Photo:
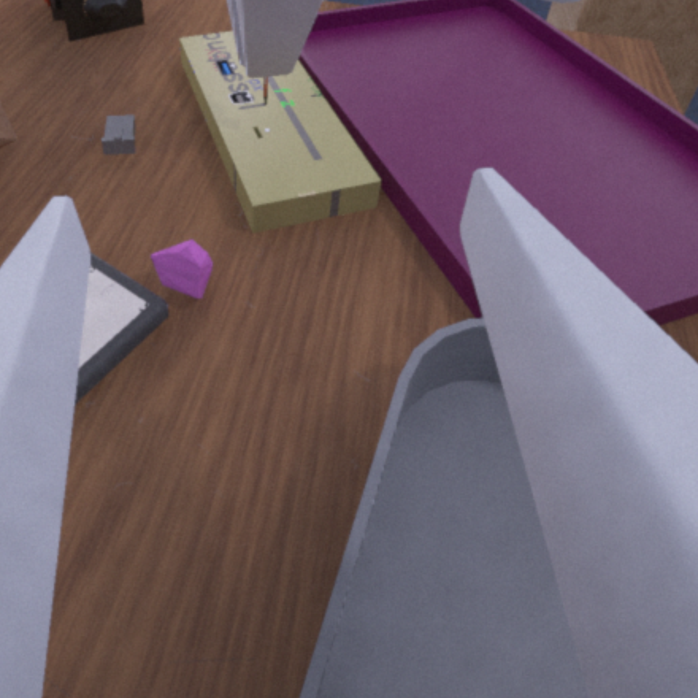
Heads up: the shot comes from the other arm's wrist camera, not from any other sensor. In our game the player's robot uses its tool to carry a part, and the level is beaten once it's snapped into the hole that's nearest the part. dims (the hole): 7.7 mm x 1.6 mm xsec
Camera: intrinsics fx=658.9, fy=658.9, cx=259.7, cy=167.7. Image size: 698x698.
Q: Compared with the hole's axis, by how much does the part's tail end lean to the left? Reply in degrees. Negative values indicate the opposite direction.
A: 2.7
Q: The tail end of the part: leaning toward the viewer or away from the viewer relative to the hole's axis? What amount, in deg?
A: Toward, 3.3°
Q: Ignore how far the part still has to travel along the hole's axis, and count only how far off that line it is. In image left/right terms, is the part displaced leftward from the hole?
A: No
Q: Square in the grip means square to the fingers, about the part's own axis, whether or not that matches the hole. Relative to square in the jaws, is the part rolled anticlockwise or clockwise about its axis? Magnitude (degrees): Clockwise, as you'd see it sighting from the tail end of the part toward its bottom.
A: Hard to tell from this view: probably between 50.0° clockwise and 14.0° clockwise. I'd look again from closer, or from another side.
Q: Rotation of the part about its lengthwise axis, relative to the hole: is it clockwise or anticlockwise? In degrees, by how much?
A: Can't tell exactly from this view: probably between 53.0° clockwise and 18.0° clockwise. A closer look or another angle would help.
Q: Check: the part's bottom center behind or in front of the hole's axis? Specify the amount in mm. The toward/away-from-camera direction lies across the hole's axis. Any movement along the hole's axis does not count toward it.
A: Behind, 1.2 mm
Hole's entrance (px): (257, 132)
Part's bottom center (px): (266, 99)
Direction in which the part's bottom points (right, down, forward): [0.04, 0.74, 0.67]
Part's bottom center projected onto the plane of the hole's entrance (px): (265, 130)
